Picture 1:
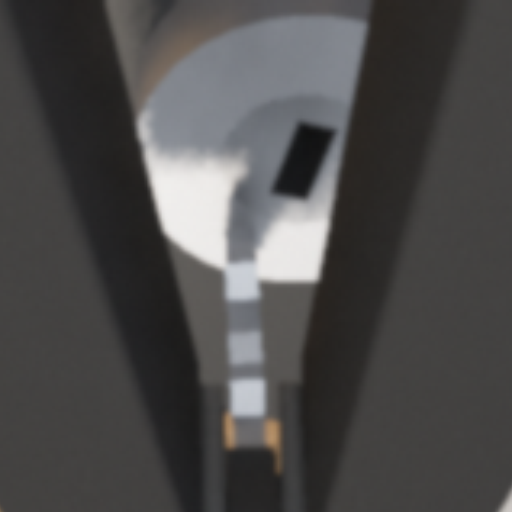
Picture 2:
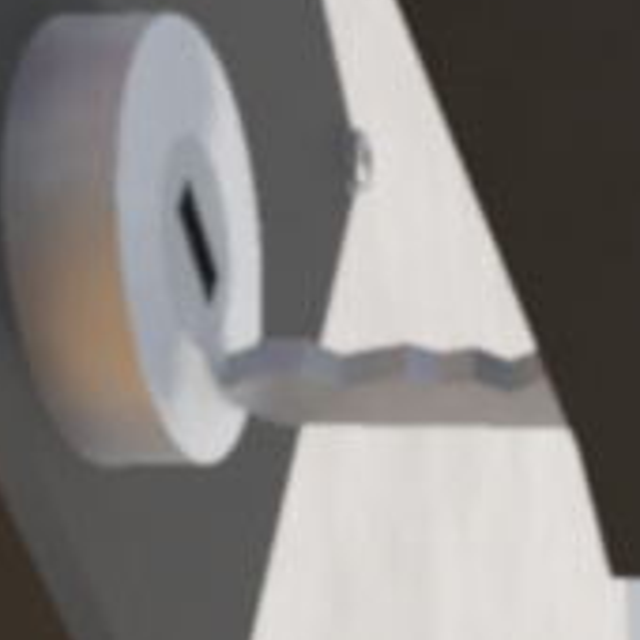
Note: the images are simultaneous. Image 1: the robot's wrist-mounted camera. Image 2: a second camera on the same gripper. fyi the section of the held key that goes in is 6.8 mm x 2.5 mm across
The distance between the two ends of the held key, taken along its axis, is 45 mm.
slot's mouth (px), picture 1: (303, 161)
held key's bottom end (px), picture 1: (239, 235)
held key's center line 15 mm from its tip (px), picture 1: (247, 394)
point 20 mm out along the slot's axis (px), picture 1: (313, 370)
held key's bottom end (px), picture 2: (228, 380)
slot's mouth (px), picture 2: (197, 244)
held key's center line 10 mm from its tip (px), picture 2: (389, 383)
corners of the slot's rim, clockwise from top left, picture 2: (187, 175), (218, 276), (208, 309), (175, 208)
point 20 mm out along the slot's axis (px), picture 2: (530, 238)
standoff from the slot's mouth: 0.0003 m
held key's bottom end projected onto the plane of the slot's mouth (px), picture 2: (223, 380)
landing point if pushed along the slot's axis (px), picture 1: (239, 233)
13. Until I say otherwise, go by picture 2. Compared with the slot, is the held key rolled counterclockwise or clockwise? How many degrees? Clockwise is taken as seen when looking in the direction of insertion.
17° counterclockwise
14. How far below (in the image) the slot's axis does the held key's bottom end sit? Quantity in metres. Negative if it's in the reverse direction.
0.0083
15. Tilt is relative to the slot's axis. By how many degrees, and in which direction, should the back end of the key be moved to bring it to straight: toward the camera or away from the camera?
5°, toward the camera
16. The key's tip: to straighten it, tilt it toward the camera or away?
Away, by 5°.
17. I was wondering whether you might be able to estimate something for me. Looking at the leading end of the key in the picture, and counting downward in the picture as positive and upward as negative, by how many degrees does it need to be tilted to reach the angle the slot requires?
+2°
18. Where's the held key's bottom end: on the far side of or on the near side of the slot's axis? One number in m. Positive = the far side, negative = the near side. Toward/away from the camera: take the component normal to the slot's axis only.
0.0034
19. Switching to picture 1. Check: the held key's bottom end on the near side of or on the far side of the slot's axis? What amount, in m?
0.0072 m to the far side
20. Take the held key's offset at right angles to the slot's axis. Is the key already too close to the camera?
No
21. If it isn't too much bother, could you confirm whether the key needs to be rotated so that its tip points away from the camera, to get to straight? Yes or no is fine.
Yes
